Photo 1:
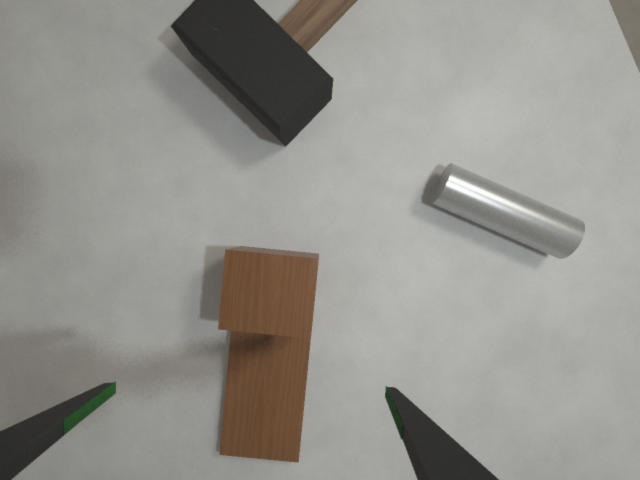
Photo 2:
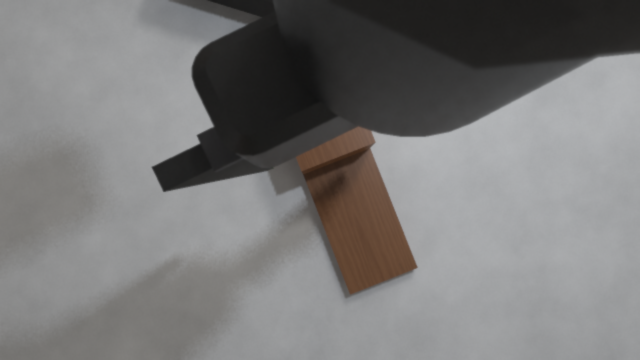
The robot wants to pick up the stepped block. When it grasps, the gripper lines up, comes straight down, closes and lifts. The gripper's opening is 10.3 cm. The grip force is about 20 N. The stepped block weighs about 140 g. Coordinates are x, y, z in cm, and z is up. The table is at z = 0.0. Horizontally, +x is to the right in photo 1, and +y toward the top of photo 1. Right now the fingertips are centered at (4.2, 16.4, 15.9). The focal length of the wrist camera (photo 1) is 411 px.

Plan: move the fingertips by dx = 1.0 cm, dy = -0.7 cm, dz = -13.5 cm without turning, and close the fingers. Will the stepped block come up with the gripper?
No.

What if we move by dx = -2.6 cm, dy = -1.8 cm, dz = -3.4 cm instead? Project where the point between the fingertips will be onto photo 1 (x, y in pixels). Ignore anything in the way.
(207, 400)

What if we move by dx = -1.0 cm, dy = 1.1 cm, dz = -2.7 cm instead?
(238, 342)

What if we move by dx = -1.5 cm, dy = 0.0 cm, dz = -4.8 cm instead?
(236, 352)

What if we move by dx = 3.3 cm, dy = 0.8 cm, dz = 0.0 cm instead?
(335, 370)

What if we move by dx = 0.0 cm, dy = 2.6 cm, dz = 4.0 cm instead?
(226, 353)

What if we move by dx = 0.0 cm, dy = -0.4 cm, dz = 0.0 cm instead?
(250, 400)

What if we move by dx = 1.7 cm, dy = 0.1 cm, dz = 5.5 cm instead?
(280, 473)

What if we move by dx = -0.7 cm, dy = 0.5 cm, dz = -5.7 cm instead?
(255, 337)
